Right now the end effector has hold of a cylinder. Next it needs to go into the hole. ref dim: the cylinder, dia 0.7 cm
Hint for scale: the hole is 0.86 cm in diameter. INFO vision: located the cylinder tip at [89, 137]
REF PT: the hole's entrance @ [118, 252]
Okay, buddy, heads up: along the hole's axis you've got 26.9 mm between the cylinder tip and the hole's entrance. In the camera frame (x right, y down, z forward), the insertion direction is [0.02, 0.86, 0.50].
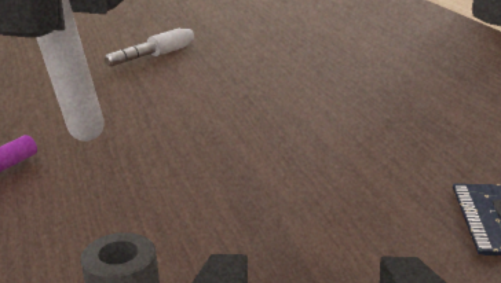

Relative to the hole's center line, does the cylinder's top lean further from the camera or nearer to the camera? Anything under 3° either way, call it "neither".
Nearer
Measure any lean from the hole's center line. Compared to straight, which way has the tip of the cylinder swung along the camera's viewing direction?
Away from the camera
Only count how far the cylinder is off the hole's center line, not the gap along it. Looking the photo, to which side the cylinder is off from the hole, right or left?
Left
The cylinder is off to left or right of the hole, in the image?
Left
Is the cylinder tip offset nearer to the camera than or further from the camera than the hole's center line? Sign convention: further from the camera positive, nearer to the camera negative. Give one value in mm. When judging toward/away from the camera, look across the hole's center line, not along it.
2
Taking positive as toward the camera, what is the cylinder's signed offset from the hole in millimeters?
-2 mm
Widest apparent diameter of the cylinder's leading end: 17 px
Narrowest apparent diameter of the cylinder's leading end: 9 px
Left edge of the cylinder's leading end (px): [81, 139]
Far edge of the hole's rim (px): [116, 241]
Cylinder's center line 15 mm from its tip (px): [68, 70]
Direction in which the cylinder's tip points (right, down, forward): [0.09, 0.75, 0.66]
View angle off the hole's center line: 55°
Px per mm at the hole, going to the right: 4.8
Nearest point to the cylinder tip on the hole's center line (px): [101, 139]
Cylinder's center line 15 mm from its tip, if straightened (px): [78, 63]
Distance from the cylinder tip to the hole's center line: 3 mm
